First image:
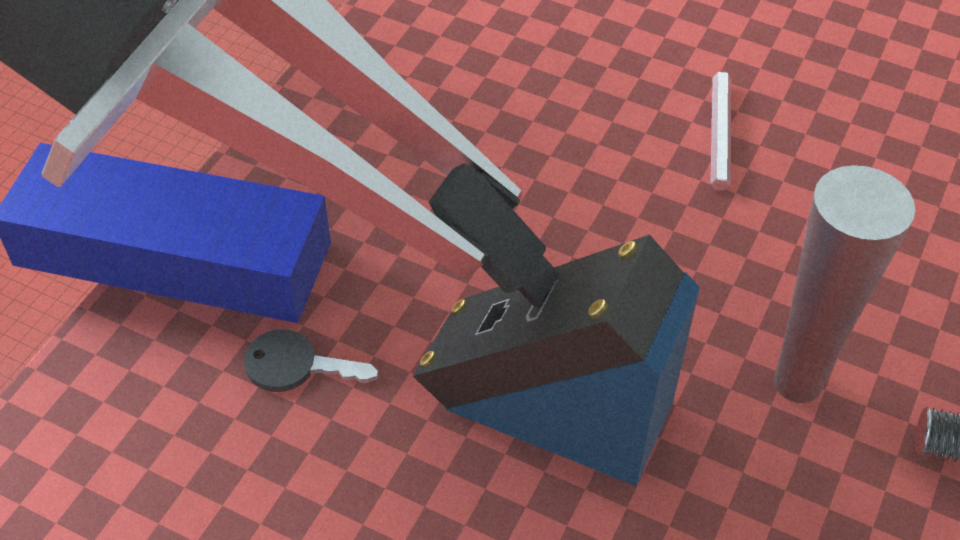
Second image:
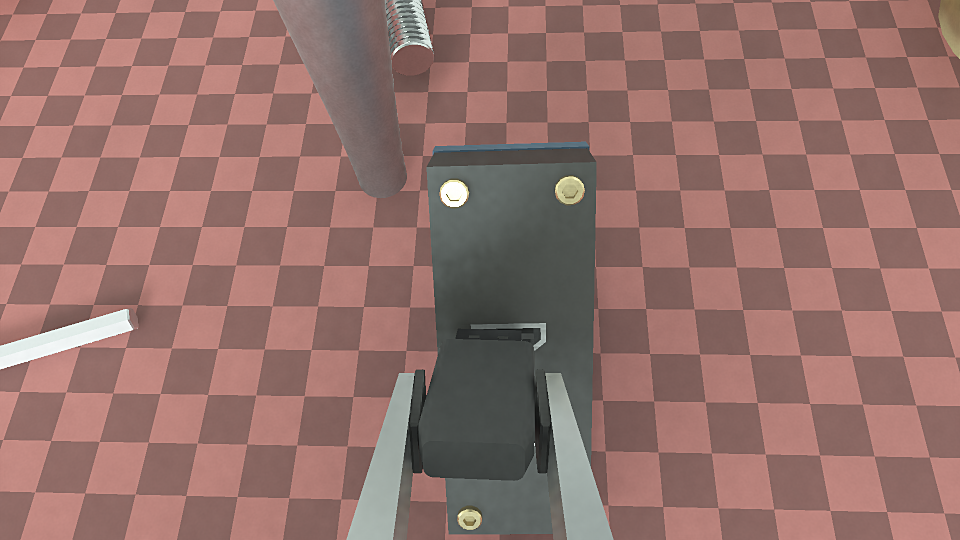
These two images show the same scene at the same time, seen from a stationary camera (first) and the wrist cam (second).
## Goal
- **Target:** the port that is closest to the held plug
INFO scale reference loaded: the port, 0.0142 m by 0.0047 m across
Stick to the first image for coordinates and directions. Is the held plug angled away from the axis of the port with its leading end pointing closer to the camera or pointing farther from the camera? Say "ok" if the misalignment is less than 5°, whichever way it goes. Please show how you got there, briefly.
If it were straight, the held plug would be seen about 67° from end-on
It's seen about 68° from end-on
Its tail end leans 68 - 67 = 1° farther from the camera, so its leading end points closer to the camera
Answer: ok
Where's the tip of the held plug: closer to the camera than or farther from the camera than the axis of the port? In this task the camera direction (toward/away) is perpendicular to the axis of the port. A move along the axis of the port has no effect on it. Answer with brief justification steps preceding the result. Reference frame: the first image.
The first image: leading end at (545, 290), port at (540, 301)
The second image: leading end at (489, 338), port at (508, 338)
Let g be the gap along the axis, d the offset away from the first image's camera, and s the offset to the right in the first image
s ≈ 3.4 mm
In the first image it looks 1.3 mm out along the axis: 0.92 g + 0.39 d = 1.3
In the second image it looks -4.2 mm across the axis (right is positive): -0.62 d - 0.79 s = -4.2
Solving: g = 0.4 mm, d = 2.4 mm
Answer: farther
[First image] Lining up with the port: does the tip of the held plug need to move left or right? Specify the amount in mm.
left, 3.4 mm
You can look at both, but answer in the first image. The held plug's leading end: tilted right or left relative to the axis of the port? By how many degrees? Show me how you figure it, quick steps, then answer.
Leading end at (545, 290)
30 mm back along its center line: (482, 222)
If it were straight, that would be at (481, 224)
The difference has a component of 2.7 px right
At about 3.34 px/mm, that's 2.7 / 3.34 = 0.8 mm
Its tail end leans asin(0.8 / 30) = 2° that way, so its leading end points left
Answer: left, 2°
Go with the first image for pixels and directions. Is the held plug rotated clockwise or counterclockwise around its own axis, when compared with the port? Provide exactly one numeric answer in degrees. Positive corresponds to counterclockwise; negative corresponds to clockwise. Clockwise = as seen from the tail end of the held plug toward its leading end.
-2
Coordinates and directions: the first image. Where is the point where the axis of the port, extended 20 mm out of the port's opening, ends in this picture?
(497, 257)
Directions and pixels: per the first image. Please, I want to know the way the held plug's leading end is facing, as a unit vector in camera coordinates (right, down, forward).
[0.64, 0.69, 0.32]
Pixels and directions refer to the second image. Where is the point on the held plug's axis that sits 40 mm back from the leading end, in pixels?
(476, 438)
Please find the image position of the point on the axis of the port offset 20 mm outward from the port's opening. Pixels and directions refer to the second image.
(509, 381)
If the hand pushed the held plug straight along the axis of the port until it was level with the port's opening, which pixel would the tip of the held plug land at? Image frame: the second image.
(489, 337)
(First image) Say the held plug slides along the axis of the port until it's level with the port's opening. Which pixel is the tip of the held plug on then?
(546, 291)
